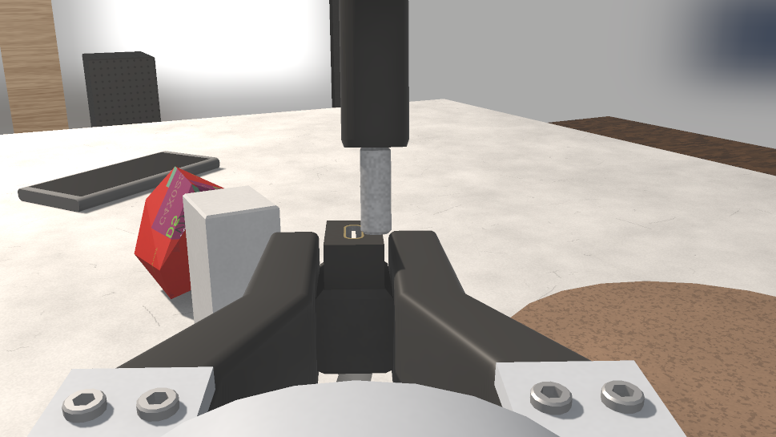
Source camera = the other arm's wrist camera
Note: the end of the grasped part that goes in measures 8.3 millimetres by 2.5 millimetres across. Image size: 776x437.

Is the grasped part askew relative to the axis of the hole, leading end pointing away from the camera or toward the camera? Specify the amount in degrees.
toward, 8 degrees
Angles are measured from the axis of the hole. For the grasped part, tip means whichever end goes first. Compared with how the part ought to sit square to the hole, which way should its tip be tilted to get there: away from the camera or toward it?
Away from the camera
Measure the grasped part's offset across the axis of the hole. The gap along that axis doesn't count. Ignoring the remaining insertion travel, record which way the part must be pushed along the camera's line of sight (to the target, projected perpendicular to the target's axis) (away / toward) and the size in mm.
Away, 63.8 mm
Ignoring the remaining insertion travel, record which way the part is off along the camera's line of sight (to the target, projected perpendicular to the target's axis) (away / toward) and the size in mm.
Toward, 63.8 mm
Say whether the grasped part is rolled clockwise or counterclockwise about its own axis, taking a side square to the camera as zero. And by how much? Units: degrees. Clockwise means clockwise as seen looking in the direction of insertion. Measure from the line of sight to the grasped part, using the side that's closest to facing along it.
counterclockwise, 1 degree
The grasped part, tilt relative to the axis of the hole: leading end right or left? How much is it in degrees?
0 degrees
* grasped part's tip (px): (375, 228)
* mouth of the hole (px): (353, 231)
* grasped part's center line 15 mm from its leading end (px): (373, 49)
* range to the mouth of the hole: 12.6 cm
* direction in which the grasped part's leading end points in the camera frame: [0.01, 0.99, 0.11]
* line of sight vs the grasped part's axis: 82 degrees
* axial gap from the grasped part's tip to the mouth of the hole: 18.4 mm
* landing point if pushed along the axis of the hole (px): (376, 420)
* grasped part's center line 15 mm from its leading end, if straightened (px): (375, 48)
